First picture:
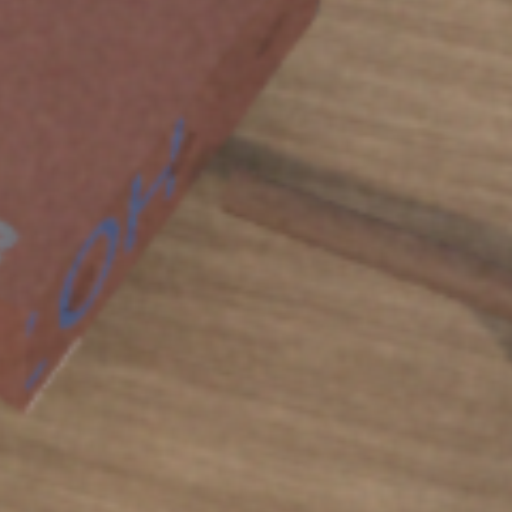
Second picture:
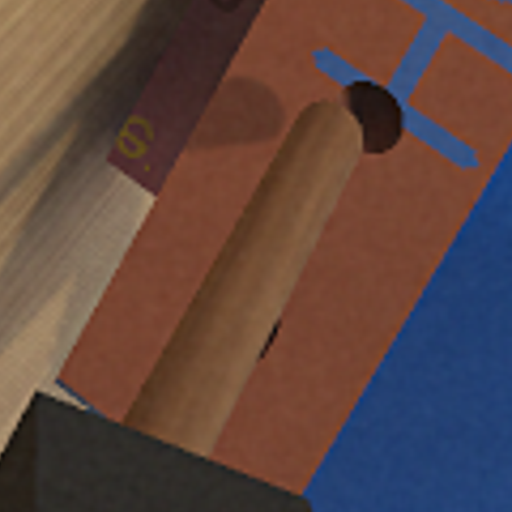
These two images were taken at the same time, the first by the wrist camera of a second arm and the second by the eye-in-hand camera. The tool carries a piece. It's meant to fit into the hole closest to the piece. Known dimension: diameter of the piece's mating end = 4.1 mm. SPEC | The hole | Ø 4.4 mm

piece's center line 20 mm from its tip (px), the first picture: (455, 273)
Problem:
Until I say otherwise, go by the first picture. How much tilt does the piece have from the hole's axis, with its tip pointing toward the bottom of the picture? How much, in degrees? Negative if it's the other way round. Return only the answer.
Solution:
6
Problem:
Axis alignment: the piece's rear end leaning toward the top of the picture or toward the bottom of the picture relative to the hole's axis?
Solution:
up
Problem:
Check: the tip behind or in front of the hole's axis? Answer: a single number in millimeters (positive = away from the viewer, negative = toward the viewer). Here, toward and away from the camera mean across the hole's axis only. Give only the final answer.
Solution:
1.0
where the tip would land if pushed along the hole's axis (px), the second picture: (350, 104)
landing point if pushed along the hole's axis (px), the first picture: (180, 164)
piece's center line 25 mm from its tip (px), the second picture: (196, 381)
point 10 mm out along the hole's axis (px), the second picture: (323, 180)
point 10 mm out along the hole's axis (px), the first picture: (284, 207)
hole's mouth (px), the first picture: (181, 155)
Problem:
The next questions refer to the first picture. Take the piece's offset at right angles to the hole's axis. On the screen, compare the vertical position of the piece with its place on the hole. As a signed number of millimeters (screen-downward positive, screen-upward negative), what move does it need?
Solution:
-0.7 mm
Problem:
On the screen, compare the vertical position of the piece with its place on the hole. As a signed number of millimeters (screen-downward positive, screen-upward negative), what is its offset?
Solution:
+0.7 mm
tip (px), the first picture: (229, 189)
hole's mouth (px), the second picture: (368, 117)
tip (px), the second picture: (329, 134)
